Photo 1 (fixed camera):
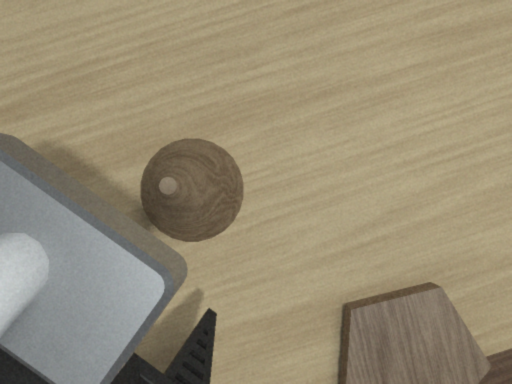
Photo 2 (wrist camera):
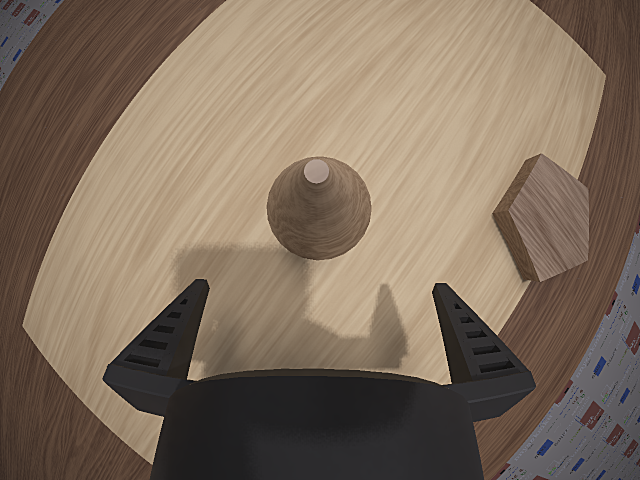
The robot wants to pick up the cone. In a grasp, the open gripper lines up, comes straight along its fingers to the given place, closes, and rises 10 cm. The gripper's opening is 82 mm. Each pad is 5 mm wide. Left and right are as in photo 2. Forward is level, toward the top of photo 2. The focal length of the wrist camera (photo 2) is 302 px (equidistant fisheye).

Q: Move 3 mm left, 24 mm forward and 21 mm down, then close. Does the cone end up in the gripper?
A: No.

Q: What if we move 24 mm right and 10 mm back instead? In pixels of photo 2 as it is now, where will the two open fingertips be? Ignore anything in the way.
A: (273, 312) and (487, 308)

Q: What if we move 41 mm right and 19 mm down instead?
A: (319, 279) and (496, 278)
